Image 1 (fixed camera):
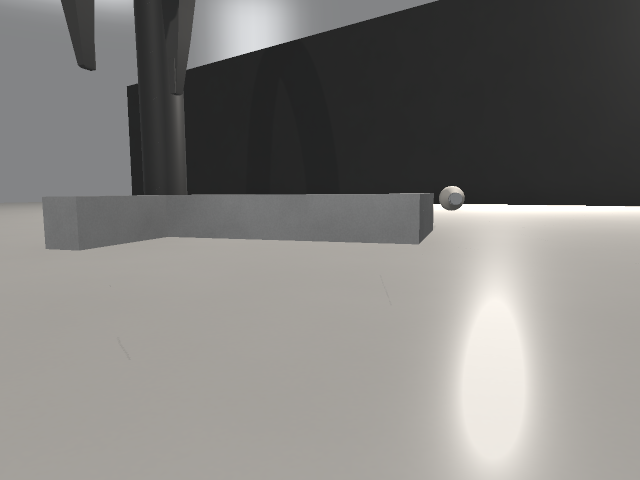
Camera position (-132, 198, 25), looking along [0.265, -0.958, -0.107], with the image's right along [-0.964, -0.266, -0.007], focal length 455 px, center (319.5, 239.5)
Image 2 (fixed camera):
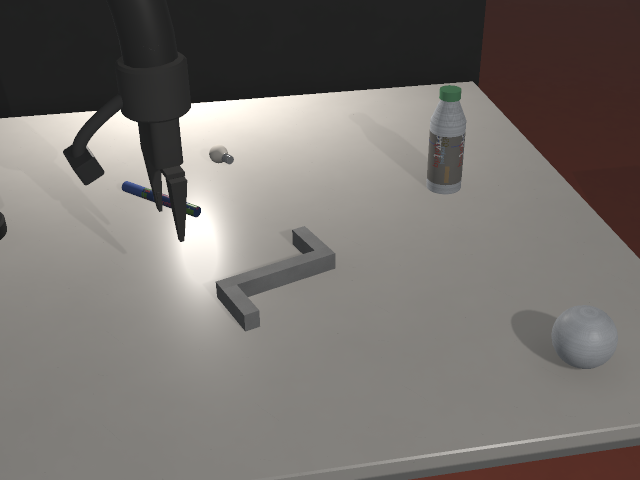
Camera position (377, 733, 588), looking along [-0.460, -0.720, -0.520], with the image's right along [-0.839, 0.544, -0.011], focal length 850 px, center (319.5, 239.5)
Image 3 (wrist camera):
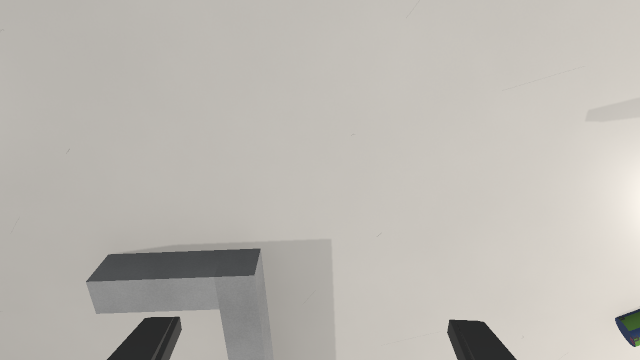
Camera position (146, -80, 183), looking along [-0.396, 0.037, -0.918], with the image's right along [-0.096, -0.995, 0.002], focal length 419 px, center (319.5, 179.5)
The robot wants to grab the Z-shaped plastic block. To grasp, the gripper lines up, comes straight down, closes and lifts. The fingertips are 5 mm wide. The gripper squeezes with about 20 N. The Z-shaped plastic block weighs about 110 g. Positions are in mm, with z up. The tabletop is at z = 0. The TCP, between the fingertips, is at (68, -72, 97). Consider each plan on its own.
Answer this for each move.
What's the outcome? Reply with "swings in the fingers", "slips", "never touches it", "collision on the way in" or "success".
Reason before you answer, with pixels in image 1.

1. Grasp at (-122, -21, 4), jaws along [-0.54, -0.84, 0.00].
Open fingertips: (373, 240) and (462, 230)
Their height above the table: 4 mm
Way in: clear.
The fingers overlap it by 19 mm from their tips.
They meet a corner or a slope.
That's too steep for friction to hold.
Answer: slips

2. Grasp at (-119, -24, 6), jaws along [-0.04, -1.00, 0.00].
Open fingertips: (406, 236) and (421, 223)
Their height above the table: 6 mm
Way in: a finger hits the Z-shaped plastic block at (418, 193).
Answer: collision on the way in

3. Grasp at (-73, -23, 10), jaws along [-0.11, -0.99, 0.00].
Open fingertips: (292, 225) and (344, 216)
Their height above the table: 10 mm
Way in: clear.
The fingers overlap it by 13 mm from their tips.
Width at the pads: 18 mm
Once gripped, the pads press on it head-on.
Weight: about 110 g
Center of mass: (271, 216), 28 mm horizontally from the middle of where it's gripped
The pads can hold that.
Answer: success

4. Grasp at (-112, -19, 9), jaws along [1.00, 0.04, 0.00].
Open fingertips: (328, 223) and (479, 225)
Their height above the table: 9 mm
Way in: a finger hits the Z-shaped plastic block at (324, 195).
Answer: collision on the way in

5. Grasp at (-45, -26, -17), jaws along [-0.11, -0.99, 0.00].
Open fingertips: (238, 282) and (300, 260)
Their height above the table: -17 mm
Way in: a finger hits the table at (303, 233).
Answer: collision on the way in

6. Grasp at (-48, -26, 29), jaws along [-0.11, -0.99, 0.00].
Open fingertips: (242, 181) and (305, 183)
Their height above the table: 29 mm
Way in: clear.
Between the pads: nothing. They close 6 mm short of it.
Answer: never touches it
